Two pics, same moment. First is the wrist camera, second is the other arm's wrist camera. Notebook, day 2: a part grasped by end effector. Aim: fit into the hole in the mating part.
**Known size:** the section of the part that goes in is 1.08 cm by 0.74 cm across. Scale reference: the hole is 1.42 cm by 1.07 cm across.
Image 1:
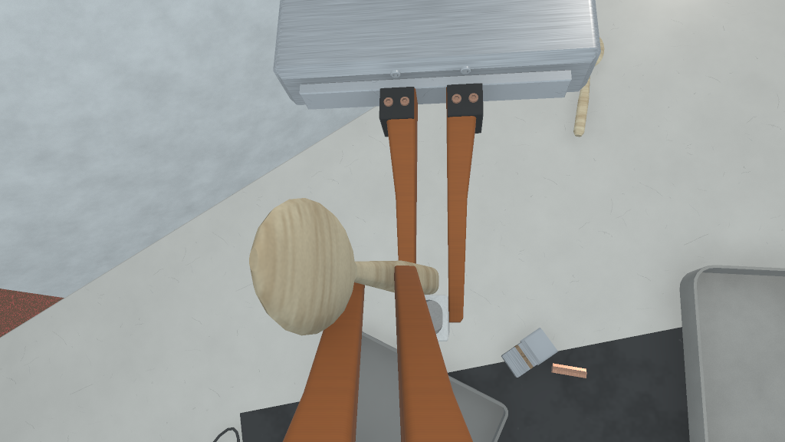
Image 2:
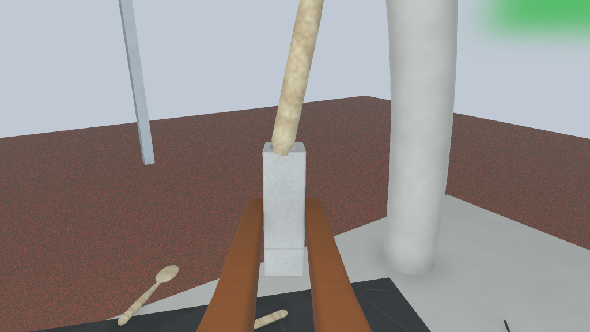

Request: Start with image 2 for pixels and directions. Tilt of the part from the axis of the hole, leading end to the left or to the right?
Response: left
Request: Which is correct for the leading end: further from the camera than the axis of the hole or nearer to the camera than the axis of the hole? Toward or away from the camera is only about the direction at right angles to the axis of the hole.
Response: nearer
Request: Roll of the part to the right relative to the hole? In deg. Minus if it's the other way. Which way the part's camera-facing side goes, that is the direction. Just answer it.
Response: 0.0
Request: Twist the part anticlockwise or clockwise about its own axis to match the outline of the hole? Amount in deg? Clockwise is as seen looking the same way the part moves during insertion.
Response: 0.0°
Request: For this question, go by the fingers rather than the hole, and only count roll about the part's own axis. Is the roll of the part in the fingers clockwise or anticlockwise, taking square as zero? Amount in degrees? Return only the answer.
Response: anticlockwise, 0.3°
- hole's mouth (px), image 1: [429, 317]
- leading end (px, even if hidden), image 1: [432, 281]
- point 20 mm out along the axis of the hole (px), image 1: [426, 319]
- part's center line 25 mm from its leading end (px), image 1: [414, 278]
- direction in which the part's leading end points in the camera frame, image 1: [0.32, 0.13, 0.94]
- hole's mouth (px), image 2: [284, 146]
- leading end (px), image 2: [280, 153]
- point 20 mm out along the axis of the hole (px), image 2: [284, 90]
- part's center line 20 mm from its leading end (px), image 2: [293, 91]
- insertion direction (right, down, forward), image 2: [-0.01, 0.96, 0.26]
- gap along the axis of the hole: 0.6 mm
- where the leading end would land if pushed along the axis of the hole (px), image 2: [280, 155]
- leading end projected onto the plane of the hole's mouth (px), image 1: [432, 281]
